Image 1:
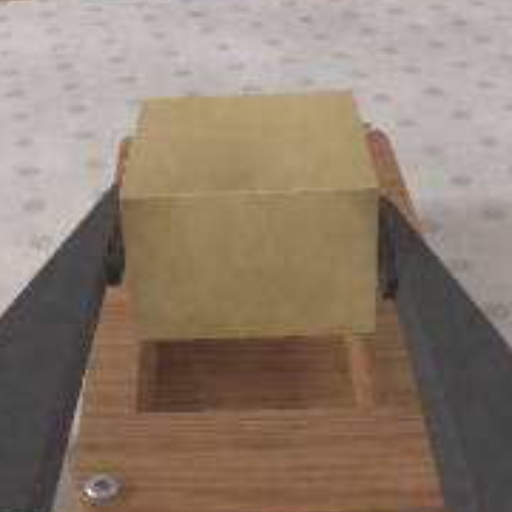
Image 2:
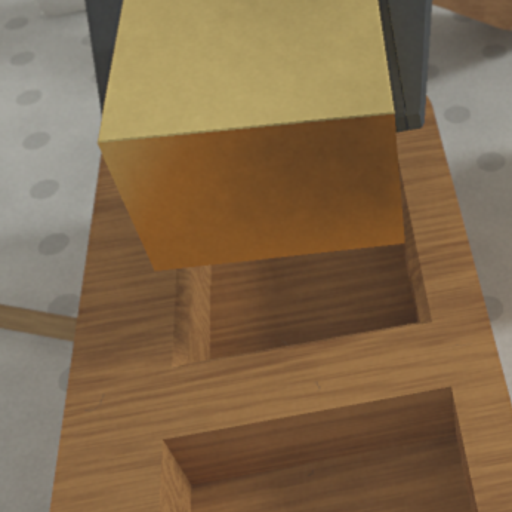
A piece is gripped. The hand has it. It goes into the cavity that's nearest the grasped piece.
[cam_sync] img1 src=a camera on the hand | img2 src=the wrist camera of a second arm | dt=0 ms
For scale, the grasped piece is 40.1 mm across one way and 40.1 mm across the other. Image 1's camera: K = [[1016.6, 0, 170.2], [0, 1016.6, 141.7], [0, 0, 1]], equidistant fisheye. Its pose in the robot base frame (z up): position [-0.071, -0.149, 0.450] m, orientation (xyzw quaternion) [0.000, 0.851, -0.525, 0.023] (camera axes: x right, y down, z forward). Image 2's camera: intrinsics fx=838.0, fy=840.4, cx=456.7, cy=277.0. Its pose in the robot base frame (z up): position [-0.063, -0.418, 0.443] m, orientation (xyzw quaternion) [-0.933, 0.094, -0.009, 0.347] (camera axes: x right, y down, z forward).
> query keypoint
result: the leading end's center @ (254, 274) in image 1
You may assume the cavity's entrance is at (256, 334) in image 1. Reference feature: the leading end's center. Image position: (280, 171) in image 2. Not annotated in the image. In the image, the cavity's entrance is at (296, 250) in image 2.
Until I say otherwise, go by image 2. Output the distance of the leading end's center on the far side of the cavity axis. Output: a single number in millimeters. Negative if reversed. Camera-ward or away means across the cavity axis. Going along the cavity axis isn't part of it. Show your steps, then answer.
Image 2: leading end at (280, 171), cavity at (296, 250)
Image 1: leading end at (254, 274), cavity at (256, 334)
Let g be the gap along the axis, d the offset away from image 2's camera, and s the offset to the right in image 2
s ≈ 1.1 mm
In image 2 it looks 14.1 mm out along the axis: 0.7 g + 0.72 d = 14.1
In image 1 it looks 10.9 mm out along the axis: 0.79 g - 0.6 d - 0.12 s = 10.9
Solving: g = 16.6 mm, d = 3.5 mm
Answer: 3.5
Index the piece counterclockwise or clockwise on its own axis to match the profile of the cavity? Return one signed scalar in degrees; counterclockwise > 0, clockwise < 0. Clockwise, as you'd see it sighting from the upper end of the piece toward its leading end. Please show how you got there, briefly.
Across its leading end, its midline runs from (164, 183) to (393, 160)
Matched to the cavity, that would run from (164, 187) to (392, 157)
So it's rolled about 2° clockwise
Answer: 2
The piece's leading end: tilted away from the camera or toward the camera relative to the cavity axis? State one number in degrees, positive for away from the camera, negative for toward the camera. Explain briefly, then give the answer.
Leading end at (280, 171)
20 mm back along its center line: (258, 79)
If it were straight, that would be at (253, 77)
The difference has a component of 3.1 px toward the camera
At about 3.71 px/mm, that's 3.1 / 3.71 = 0.8 mm
Its upper end leans asin(0.8 / 20) = 2° that way, so its leading end points away from the camera
Answer: 2
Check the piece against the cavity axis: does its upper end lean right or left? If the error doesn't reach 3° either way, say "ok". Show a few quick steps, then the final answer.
Leading end at (280, 171)
20 mm back along its center line: (258, 79)
If it were straight, that would be at (253, 77)
The difference has a component of 4.2 px right
At about 6.41 px/mm, that's 4.2 / 6.41 = 0.7 mm
Its upper end leans asin(0.7 / 20) = 2° that way, so its leading end points left
Answer: ok
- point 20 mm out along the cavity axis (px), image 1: (256, 248)
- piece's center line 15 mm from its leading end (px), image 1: (251, 202)
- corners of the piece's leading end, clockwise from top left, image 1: (154, 224), (353, 217), (374, 333), (135, 341)
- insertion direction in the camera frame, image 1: [0.04, 0.89, 0.45]
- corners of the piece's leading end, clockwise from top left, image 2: (172, 109), (383, 89), (405, 244), (155, 272)
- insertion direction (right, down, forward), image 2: [0.05, 0.65, 0.76]
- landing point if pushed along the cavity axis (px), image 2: (298, 236)
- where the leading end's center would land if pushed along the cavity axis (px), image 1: (253, 345)
